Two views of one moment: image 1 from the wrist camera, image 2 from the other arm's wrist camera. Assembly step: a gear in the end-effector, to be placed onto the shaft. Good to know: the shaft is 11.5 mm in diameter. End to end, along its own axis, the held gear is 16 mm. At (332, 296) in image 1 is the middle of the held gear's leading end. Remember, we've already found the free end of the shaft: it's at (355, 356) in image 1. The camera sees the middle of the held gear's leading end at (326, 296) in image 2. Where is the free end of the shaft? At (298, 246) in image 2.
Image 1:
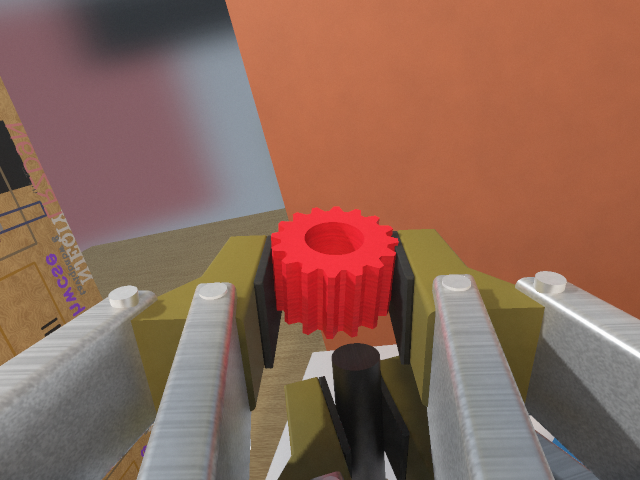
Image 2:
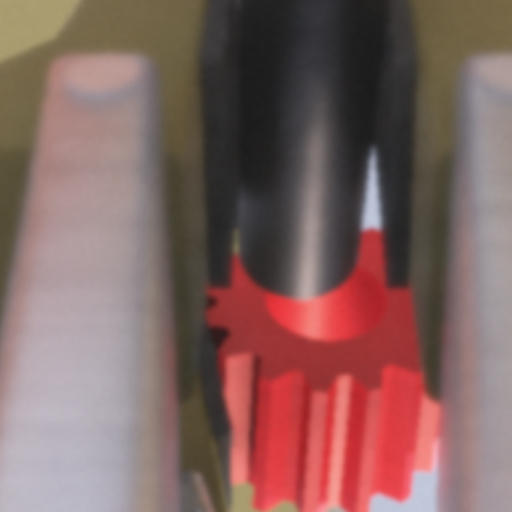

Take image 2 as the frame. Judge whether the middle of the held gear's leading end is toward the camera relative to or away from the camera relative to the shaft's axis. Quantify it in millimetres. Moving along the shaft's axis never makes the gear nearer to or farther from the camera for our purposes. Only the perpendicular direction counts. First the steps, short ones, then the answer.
Image 2: leading end at (326, 296), shaft at (298, 246)
Image 1: leading end at (332, 296), shaft at (355, 356)
Let g be the gap along the axis, d the offset away from image 2's camera, and s the offset to the right in image 2
s ≈ 3.1 mm
In image 2 it looks 4.8 mm out along the axis: 0.59 g - 0.81 d + 0.02 s = 4.8
In image 1 it looks 13.8 mm out along the axis: 0.84 g + 0.51 d - 0.19 s = 13.8
Solving: g = 14.3 mm, d = 4.6 mm
Answer: Away, 4.6 mm
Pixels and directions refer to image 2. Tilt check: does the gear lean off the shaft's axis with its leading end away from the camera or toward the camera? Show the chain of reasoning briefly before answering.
Leading end at (326, 296)
10 mm back along its center line: (320, 372)
If it were straight, that would be at (321, 350)
The difference has a component of 24.9 px toward the camera
At about 8.52 px/mm, that's 24.9 / 8.52 = 2.9 mm
Its tail end leans asin(2.9 / 10) = 17° that way, so its leading end points away from the camera
Answer: Away
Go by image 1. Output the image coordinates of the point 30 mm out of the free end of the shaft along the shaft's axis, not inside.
(347, 234)
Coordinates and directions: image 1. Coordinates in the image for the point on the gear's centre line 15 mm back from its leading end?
(334, 242)
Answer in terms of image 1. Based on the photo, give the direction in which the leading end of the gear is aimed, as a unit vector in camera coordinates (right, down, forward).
[-0.01, 0.83, 0.56]
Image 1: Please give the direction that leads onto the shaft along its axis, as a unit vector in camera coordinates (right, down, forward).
[0.08, 0.95, 0.30]
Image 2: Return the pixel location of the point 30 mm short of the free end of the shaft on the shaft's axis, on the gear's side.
(287, 414)
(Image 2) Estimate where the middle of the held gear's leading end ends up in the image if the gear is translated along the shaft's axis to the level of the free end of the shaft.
(334, 209)
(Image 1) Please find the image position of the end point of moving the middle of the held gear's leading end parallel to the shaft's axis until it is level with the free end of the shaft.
(336, 349)
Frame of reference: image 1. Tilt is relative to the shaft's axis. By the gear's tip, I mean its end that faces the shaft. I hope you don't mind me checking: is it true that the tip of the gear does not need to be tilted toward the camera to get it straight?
No
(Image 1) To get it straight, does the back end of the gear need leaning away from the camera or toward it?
Away from the camera
